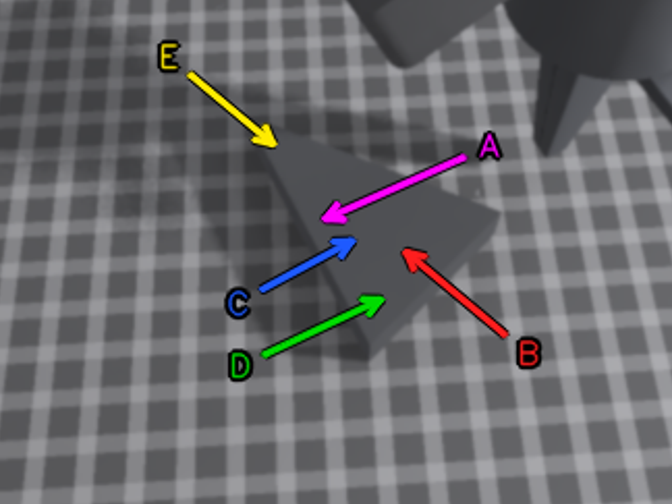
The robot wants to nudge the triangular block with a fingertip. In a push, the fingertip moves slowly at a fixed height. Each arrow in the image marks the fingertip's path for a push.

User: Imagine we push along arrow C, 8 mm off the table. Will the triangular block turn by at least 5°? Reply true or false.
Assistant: false
